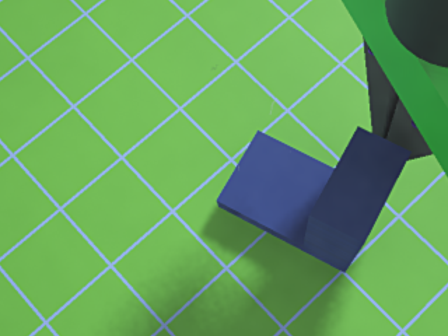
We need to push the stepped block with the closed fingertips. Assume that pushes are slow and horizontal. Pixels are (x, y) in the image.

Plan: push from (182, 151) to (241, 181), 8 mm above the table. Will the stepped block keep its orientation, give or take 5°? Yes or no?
Yes
